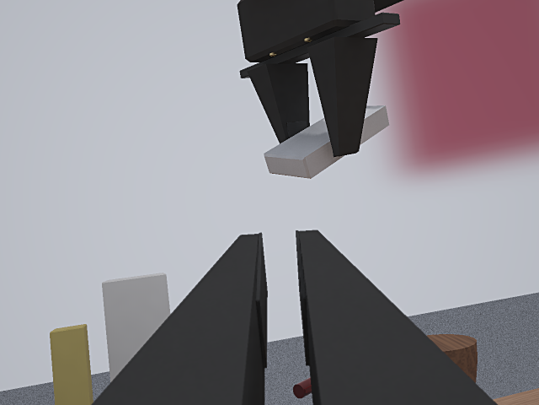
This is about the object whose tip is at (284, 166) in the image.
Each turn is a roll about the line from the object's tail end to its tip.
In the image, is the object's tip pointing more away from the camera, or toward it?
Toward
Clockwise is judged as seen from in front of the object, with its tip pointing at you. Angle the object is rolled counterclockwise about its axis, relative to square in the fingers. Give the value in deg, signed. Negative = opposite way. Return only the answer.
-9
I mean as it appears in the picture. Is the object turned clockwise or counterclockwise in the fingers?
Clockwise
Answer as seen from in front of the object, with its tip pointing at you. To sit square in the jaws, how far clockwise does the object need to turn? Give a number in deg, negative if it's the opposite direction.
-9
